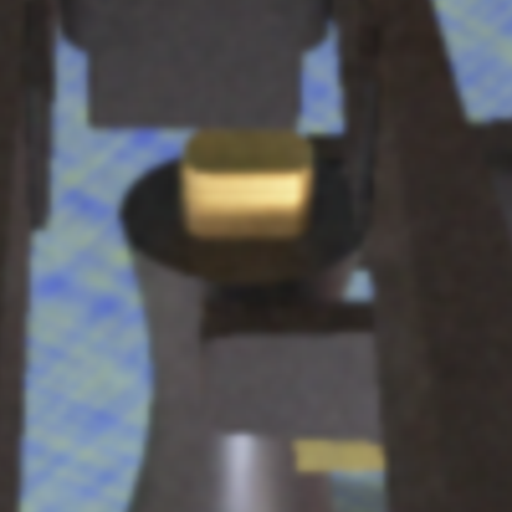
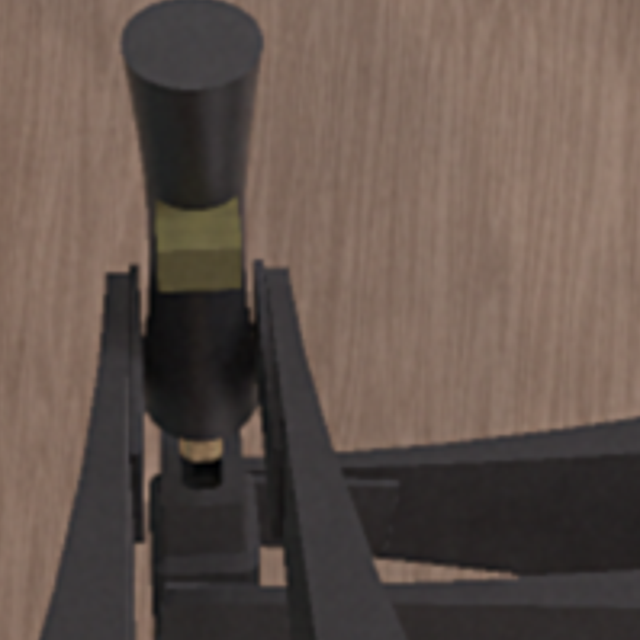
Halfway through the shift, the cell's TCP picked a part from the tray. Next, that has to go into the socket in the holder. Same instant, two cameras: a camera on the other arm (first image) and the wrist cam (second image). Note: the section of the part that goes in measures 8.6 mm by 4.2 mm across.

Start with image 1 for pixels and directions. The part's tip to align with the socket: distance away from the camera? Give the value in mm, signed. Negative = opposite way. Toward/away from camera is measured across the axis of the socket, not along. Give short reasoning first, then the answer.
Image 1: tip at [248, 152], socket at [193, 78]
Image 2: tip at [200, 433], socket at [201, 462]
Let g be the gap along the axis, d the offset away from image 1's camera, and s the offset to the right in image 1
s ≈ 3.7 mm
In image 1 it looks 4.8 mm out along the axis: 0.68 g - 0.73 d + 0.01 s = 4.8
In image 2 it looks 0.0 mm across the axis (right is positive): -1.0 d + 0.06 s = 0.0
Solving: g = 7.2 mm, d = 0.2 mm
Answer: -0.2
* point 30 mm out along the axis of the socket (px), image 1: [188, 364]
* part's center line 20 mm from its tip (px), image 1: [240, 339]
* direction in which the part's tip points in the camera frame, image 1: [0.00, -0.72, -0.69]
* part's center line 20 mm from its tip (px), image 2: [197, 271]
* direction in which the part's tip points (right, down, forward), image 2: [0.02, 0.78, 0.63]
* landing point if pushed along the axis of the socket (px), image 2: [201, 485]
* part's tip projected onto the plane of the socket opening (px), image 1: [250, 77]
